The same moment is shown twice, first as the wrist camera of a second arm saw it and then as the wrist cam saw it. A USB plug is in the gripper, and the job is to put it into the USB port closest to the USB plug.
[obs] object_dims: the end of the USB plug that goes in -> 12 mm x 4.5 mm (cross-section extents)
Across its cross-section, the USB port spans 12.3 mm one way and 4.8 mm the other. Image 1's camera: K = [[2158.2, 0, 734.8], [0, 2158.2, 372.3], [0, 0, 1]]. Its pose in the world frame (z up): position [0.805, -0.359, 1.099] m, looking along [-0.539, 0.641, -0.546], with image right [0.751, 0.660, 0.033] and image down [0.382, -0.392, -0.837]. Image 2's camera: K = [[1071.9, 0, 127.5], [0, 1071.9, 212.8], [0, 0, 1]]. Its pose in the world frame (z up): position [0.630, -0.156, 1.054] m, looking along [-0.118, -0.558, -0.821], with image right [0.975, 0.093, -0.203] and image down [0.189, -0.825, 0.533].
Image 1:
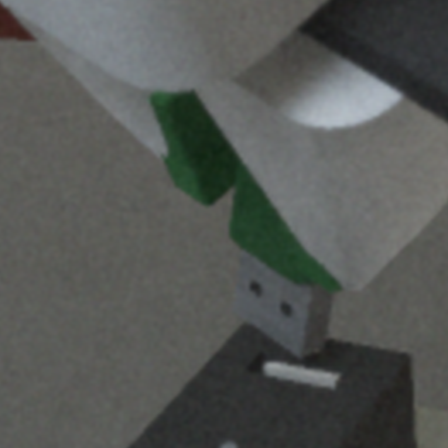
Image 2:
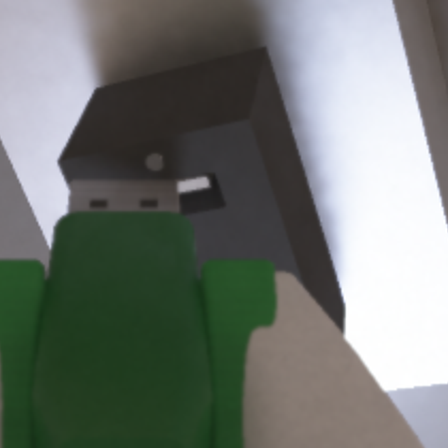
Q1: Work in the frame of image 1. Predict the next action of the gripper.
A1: Swing the USB plug's tail end 11° to the left and 6° further from the camera, pivoting on its tip. Twist it 19° anticlockwise, as seen from its tail end. Move the USB plug 2 mm to the right and 5 mm nearer to the camera. Then push it straight in.

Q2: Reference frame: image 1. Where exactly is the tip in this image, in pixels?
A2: (278, 329)

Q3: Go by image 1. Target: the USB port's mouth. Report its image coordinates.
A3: (298, 369)

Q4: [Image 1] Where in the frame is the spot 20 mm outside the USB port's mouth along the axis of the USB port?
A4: (285, 228)

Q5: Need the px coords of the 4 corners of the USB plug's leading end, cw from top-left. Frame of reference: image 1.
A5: (231, 311), (257, 299), (326, 346), (300, 359)

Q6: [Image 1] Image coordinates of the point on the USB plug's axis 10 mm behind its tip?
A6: (288, 264)

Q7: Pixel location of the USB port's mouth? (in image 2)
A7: (169, 199)

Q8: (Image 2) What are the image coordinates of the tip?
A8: (123, 197)

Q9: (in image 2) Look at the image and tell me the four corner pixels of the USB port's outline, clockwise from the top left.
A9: (113, 192), (214, 171), (226, 207), (127, 226)

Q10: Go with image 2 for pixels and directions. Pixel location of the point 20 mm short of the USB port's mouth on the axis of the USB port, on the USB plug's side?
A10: (135, 304)

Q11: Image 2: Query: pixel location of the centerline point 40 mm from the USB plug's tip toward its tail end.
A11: (122, 430)

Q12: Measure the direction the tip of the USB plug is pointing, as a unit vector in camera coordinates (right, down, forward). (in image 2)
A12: [0.00, -0.48, 0.88]

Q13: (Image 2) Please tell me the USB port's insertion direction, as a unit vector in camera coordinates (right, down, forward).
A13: [0.20, -0.53, 0.82]

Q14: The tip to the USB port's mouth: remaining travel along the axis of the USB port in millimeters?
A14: 3 mm

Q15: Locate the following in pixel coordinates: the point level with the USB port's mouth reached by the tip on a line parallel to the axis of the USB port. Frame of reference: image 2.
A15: (129, 183)

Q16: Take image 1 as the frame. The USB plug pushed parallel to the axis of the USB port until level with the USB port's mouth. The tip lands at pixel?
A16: (280, 350)
